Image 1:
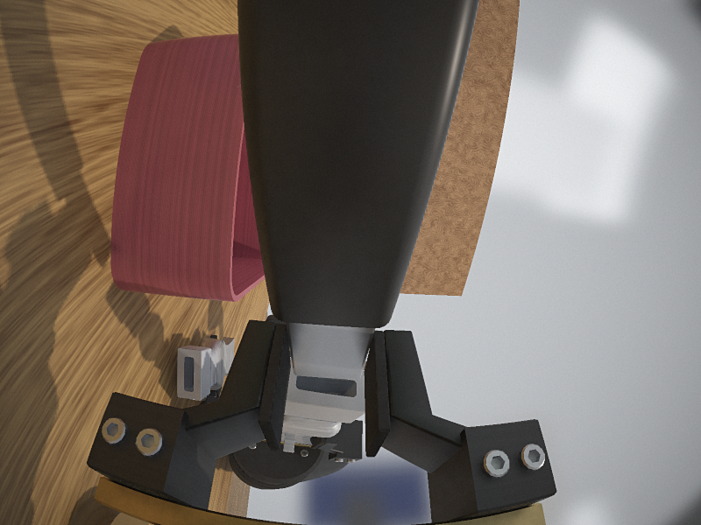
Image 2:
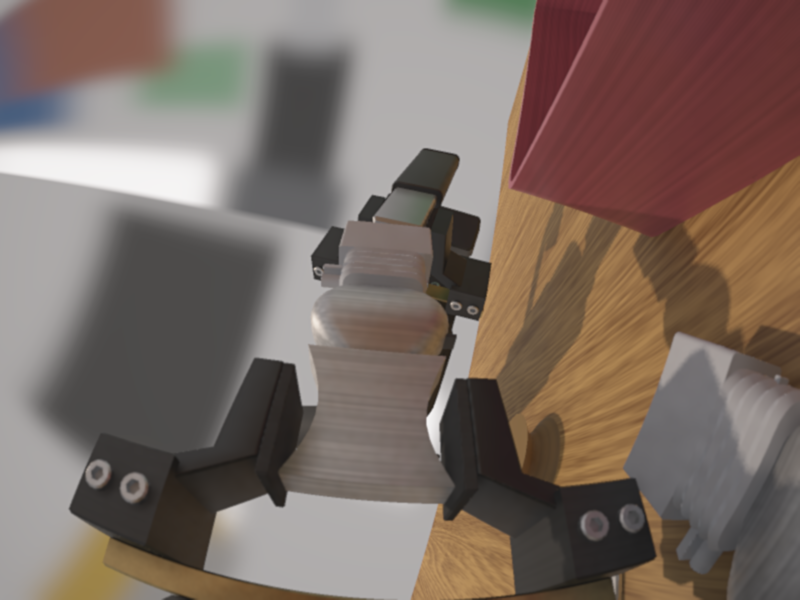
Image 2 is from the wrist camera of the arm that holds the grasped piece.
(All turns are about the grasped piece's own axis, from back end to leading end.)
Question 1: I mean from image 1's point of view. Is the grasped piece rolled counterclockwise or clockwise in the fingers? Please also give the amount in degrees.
0 deg
